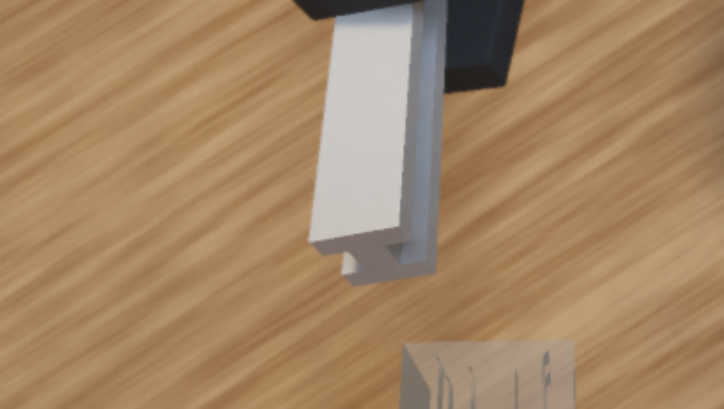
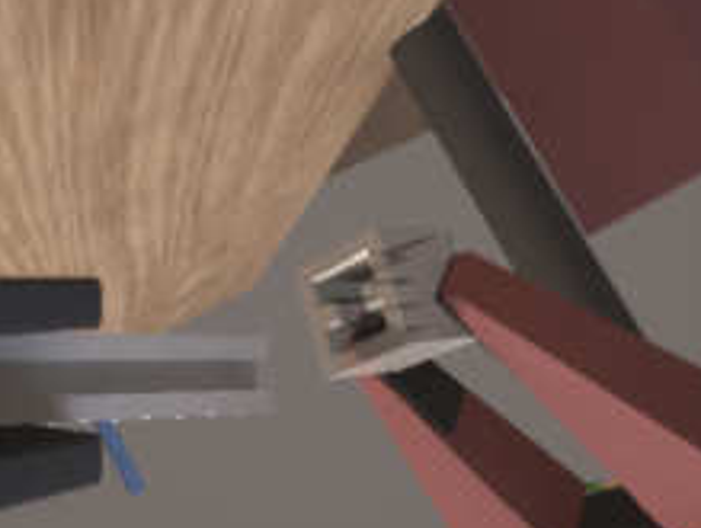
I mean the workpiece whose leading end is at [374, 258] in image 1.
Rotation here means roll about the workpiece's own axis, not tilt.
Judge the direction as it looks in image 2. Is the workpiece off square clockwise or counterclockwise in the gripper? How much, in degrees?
counterclockwise, 8.7°
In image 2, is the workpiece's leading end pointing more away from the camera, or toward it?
away
